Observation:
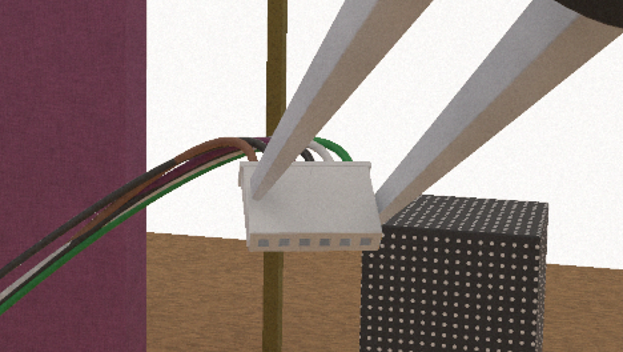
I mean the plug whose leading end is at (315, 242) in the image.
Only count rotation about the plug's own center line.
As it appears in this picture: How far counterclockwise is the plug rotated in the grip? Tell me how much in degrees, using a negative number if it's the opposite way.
24.6

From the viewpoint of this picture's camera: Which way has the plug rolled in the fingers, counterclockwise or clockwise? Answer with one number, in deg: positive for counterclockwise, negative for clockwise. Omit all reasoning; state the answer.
24.6
